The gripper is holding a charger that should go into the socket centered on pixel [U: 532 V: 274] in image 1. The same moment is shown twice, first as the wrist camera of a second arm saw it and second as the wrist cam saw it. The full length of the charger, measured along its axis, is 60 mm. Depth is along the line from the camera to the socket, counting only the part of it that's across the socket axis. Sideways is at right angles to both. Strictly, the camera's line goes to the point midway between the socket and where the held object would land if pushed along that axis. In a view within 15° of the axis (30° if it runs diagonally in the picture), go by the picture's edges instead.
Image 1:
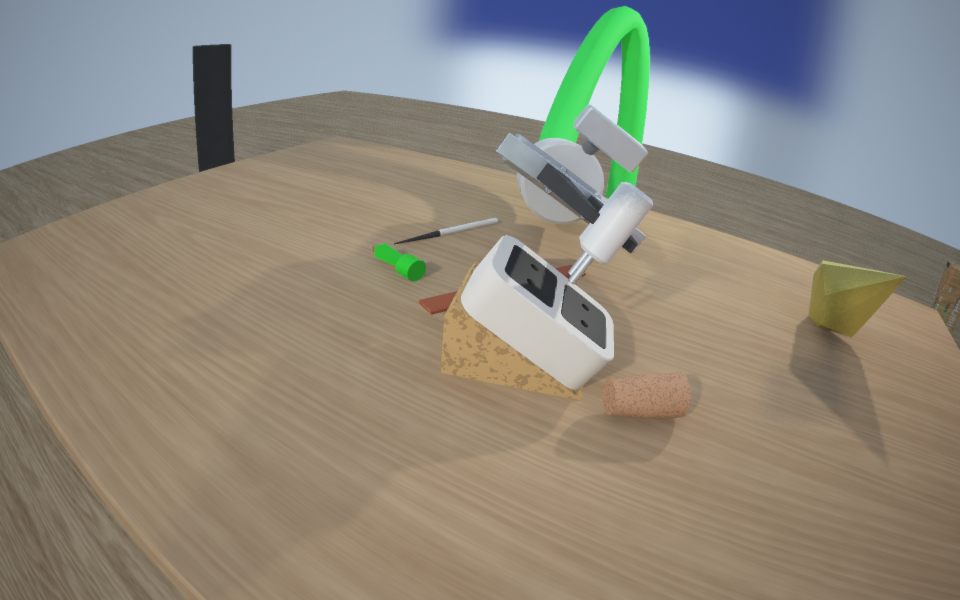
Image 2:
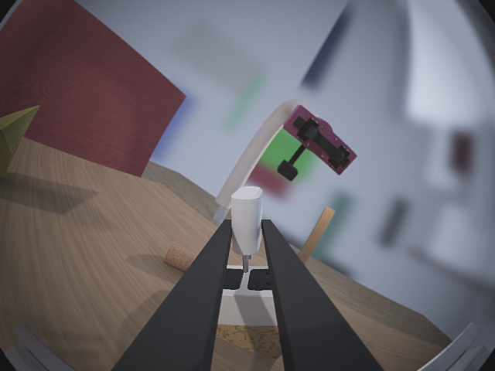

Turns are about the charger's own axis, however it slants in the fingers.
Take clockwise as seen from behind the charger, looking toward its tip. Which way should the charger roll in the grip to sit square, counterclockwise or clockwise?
counterclockwise
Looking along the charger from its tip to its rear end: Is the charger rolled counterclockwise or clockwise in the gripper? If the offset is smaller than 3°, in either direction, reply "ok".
counterclockwise
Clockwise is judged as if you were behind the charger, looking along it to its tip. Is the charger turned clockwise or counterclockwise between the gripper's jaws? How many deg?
clockwise, 10°
